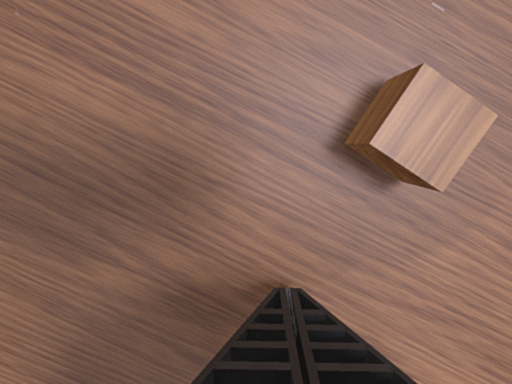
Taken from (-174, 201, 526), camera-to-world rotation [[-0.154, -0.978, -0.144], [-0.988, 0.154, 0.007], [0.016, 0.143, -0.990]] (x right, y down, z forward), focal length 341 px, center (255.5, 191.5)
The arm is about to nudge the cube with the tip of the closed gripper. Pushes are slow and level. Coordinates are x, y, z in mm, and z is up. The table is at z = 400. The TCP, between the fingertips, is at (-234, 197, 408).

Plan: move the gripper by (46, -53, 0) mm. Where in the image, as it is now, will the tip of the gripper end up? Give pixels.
(419, 155)

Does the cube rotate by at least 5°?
Yes.
